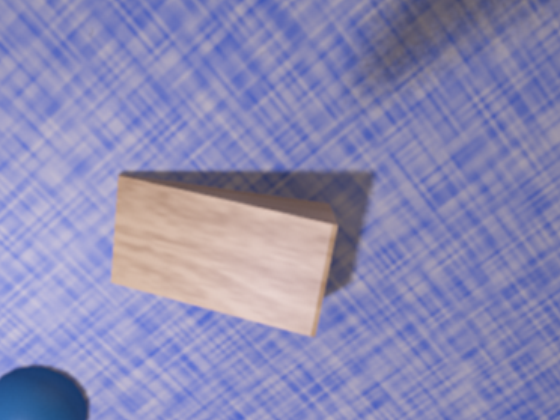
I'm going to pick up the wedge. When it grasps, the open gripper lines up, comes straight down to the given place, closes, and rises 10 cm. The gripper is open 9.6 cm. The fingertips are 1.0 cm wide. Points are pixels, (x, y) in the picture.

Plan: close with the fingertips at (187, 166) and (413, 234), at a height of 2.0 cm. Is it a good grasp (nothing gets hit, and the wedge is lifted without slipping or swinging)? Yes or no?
No
